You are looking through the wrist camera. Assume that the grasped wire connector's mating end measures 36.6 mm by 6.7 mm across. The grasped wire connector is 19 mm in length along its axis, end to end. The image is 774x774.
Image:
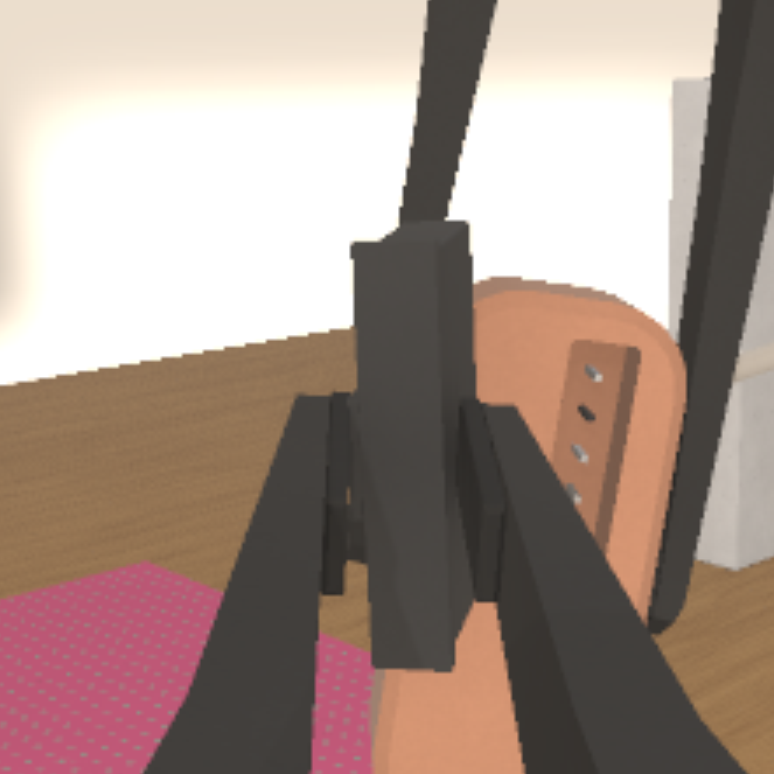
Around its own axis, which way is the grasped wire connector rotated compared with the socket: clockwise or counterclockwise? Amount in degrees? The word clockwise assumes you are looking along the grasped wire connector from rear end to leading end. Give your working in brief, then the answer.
Across its leading end, its midline runs from (409, 408) to (477, 409)
Matched to the socket, that would run from (409, 402) to (477, 415)
So it's rolled about 11° counterclockwise
=> 11 degrees counterclockwise
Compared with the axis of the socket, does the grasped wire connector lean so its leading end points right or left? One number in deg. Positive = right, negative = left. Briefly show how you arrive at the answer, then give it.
Leading end at (443, 408)
10 mm back along its center line: (422, 436)
If it were straight, that would be at (451, 428)
The difference has a component of 28.4 px left
At about 11.02 px/mm, that's 28.4 / 11.02 = 2.6 mm
Its rear end leans asin(2.6 / 10) = 15° that way, so its leading end points right
=> +15
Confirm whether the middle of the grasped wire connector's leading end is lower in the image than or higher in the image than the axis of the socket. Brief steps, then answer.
Leading end at (443, 408), socket at (576, 523)
Gap along the axis ≈ 3.3 mm
Pushed straight in, it lands at (440, 402)
Its miss has a component of 121.0 px up in the image
Scale that way ≈ 9.79 px/mm
Offset = 121.0 / 9.79 = 12.4 mm
=> higher
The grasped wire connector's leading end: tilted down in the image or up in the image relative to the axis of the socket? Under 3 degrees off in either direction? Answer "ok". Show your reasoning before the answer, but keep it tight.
Leading end at (443, 408)
10 mm back along its center line: (422, 436)
If it were straight, that would be at (451, 428)
The difference has a component of 8.4 px down in the image
At about 10.81 px/mm, that's 8.4 / 10.81 = 0.8 mm
Its rear end leans asin(0.8 / 10) = 5° that way, so its leading end points up in the image
=> up
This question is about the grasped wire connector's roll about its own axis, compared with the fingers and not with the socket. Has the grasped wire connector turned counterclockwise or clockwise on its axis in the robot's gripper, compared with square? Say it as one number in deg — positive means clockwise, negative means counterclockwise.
-6
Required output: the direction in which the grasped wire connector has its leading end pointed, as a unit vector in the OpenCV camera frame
[0.25, -0.24, 0.94]
